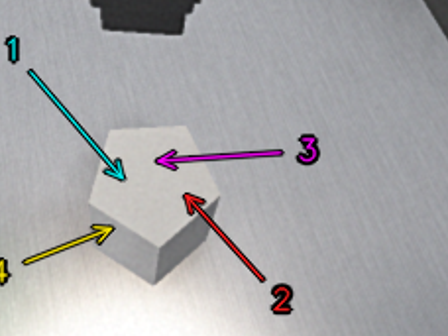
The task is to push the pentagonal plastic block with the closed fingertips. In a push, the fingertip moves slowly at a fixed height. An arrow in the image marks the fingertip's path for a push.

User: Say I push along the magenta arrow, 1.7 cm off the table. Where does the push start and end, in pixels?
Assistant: From (280, 152) to (158, 161)

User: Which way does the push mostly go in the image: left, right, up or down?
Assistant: left

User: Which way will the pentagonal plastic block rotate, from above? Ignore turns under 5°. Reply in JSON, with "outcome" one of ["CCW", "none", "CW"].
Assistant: {"outcome": "CCW"}
